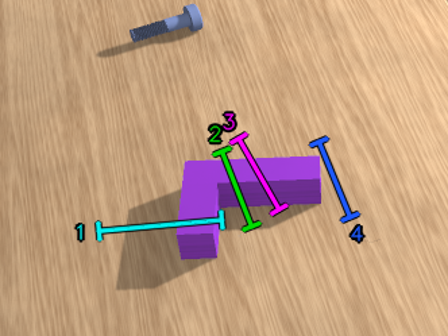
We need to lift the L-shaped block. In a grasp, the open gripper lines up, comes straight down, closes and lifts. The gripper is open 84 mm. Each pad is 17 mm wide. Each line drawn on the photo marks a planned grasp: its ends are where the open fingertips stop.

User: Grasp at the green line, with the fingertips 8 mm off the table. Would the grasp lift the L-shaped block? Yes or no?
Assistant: Yes
